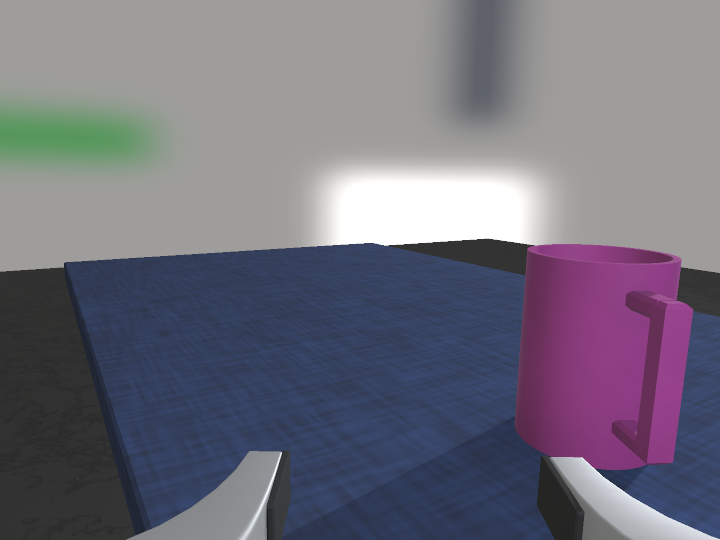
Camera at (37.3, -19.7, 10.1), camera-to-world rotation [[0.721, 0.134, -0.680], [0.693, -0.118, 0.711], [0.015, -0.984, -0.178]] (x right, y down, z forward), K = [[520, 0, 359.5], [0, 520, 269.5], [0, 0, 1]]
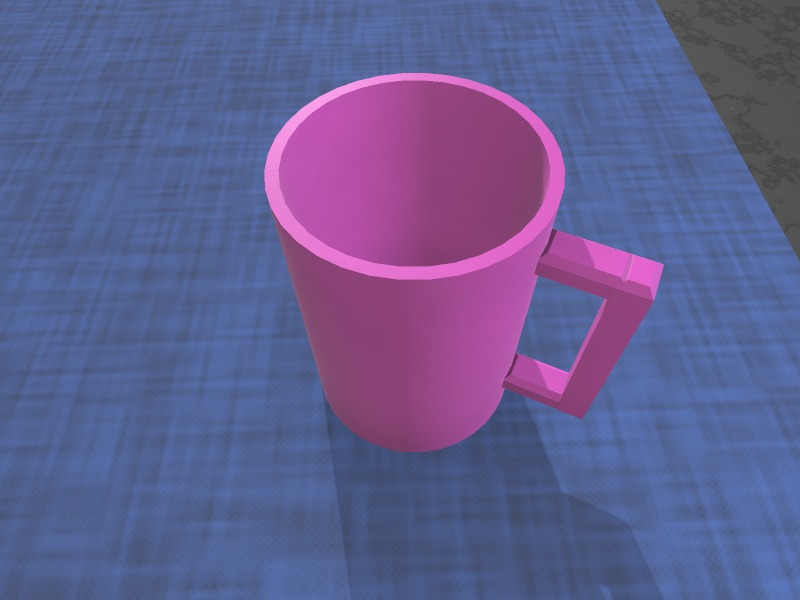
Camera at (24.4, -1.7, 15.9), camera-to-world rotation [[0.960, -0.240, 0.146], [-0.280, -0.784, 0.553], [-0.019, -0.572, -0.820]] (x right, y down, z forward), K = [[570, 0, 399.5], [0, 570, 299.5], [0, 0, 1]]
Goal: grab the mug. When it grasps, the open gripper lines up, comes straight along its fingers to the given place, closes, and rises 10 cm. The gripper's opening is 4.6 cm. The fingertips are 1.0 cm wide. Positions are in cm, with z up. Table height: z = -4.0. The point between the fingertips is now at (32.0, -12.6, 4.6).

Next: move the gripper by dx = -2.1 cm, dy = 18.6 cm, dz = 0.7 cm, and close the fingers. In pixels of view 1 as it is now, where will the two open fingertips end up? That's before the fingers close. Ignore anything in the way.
(577, 284) and (677, 286)

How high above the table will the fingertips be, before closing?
9.3 cm

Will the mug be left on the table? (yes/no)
no
